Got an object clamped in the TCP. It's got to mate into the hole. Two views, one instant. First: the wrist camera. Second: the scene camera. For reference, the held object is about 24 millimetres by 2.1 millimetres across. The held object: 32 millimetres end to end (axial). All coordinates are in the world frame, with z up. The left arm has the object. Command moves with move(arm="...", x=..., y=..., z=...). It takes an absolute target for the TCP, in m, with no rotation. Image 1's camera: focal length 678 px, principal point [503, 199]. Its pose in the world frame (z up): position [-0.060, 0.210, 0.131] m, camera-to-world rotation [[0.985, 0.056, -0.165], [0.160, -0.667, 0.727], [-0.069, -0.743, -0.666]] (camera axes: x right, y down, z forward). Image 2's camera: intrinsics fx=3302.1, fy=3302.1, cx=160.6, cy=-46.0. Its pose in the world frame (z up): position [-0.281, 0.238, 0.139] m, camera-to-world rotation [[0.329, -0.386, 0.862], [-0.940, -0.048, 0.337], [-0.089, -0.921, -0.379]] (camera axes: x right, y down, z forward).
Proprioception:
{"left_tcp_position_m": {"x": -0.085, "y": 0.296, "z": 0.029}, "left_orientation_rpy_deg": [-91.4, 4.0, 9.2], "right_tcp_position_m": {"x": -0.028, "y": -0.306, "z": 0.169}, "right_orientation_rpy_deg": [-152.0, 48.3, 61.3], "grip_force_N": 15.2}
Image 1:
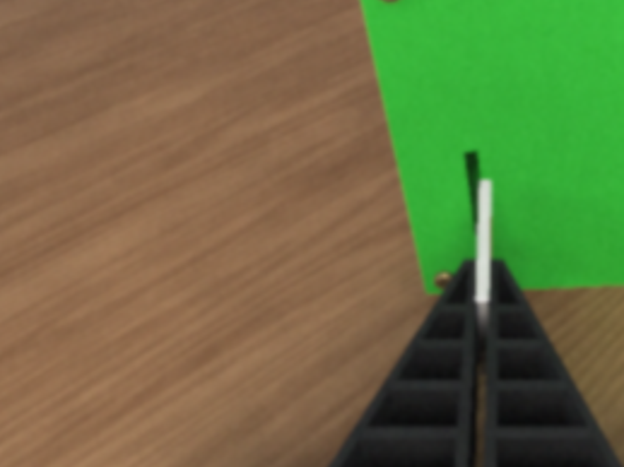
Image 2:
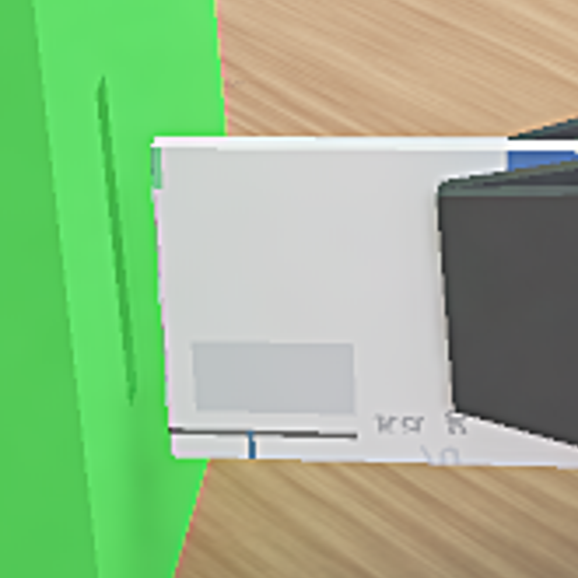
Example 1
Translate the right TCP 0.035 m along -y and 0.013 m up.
move(arm="right", x=-0.028, y=-0.341, z=0.182)
